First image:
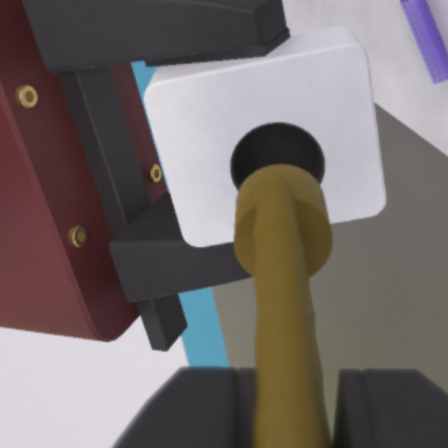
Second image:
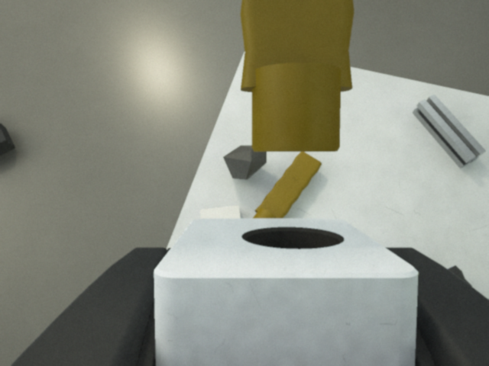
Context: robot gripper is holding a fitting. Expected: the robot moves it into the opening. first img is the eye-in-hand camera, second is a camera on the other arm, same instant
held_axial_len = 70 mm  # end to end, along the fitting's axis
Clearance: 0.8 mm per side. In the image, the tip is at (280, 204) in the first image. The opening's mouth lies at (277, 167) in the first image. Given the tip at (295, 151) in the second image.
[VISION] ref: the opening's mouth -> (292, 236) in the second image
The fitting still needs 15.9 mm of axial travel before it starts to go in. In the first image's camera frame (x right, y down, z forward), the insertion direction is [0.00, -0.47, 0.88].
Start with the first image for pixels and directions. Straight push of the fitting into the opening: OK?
Yes. It's lined up and straight, so slide it straight in.

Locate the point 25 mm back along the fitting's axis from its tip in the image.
(285, 278)

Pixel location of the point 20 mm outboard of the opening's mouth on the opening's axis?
(281, 212)

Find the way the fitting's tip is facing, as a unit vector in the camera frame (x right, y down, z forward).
[0.00, -0.47, 0.88]

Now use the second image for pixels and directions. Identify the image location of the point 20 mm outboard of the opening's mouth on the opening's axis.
(293, 128)

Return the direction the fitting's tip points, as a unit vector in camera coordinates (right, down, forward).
[0.00, 1.00, 0.08]

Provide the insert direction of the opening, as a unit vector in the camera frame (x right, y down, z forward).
[0.00, 1.00, 0.08]

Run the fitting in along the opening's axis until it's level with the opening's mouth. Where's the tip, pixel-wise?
(294, 236)

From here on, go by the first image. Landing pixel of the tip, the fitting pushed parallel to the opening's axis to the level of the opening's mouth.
(277, 169)

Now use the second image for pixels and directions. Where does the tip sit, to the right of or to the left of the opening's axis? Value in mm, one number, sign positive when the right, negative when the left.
0
